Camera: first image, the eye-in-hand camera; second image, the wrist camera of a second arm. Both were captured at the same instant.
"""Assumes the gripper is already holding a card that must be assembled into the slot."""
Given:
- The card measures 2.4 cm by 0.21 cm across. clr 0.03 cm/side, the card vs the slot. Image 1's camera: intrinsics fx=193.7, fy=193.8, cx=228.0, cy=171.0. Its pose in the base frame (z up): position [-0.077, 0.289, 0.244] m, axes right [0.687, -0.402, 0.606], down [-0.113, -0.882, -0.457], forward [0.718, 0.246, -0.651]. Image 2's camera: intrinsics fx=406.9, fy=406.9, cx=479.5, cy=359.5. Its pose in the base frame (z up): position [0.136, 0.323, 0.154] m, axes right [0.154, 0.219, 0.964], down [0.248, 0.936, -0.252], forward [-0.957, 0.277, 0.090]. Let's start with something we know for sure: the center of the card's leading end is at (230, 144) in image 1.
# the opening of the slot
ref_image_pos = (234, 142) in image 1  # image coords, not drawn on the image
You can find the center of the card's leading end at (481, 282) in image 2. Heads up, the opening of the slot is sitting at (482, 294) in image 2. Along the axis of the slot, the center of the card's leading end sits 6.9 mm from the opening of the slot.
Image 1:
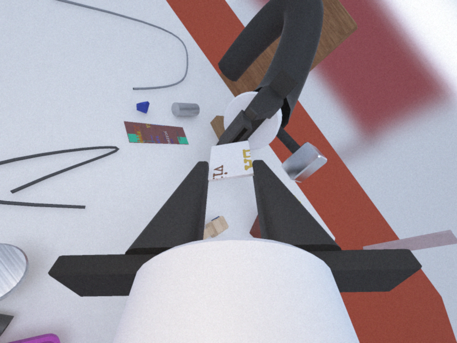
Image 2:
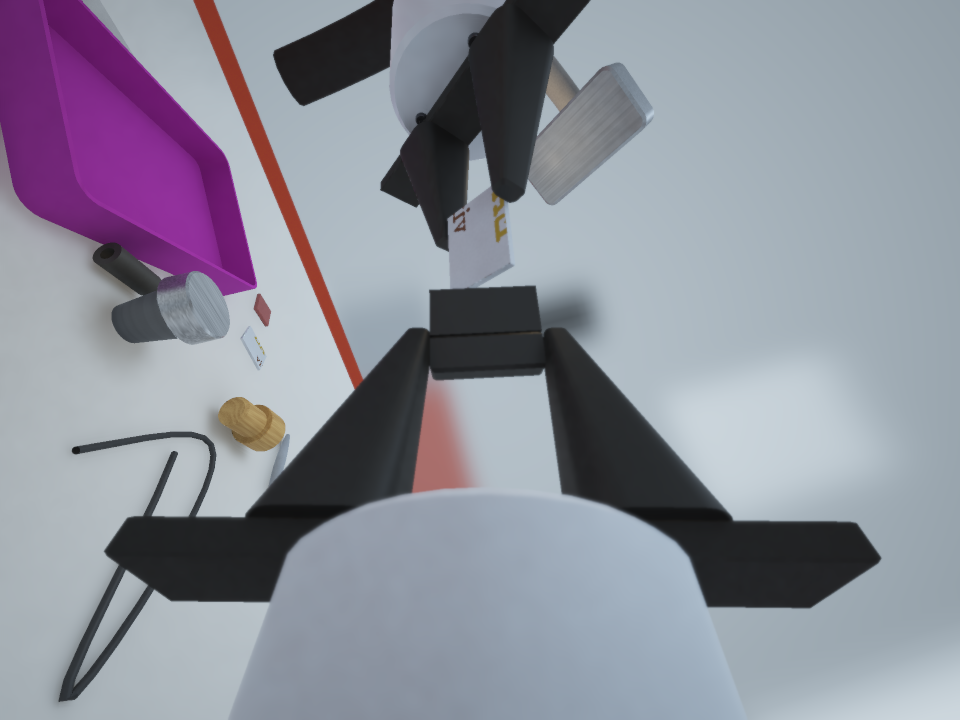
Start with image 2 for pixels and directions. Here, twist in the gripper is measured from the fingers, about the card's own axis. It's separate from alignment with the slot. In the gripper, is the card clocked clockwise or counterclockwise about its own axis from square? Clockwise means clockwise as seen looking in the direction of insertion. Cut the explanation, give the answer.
counterclockwise
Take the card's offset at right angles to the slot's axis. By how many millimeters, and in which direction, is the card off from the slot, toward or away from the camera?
4.2 mm away from the camera
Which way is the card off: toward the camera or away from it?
Away from the camera, 4.2 mm.
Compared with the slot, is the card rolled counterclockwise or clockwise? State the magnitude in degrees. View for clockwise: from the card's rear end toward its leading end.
clockwise, 43°
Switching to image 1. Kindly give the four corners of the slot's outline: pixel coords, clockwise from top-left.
(244, 128), (247, 130), (225, 155), (222, 153)
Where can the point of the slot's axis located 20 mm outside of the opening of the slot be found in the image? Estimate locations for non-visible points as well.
(235, 160)
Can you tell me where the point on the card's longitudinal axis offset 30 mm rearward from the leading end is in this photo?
(230, 175)
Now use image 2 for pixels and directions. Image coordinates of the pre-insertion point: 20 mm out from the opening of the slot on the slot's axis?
(478, 237)
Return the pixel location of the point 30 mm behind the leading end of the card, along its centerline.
(475, 205)
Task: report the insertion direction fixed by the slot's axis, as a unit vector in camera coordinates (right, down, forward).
[0.06, 0.91, -0.40]
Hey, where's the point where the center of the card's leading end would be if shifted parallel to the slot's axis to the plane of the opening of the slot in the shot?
(482, 302)
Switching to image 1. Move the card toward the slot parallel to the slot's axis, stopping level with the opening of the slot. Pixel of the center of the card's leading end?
(229, 139)
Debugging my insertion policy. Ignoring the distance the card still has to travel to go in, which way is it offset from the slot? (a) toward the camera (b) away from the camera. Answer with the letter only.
a
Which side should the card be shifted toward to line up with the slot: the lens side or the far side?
the far side
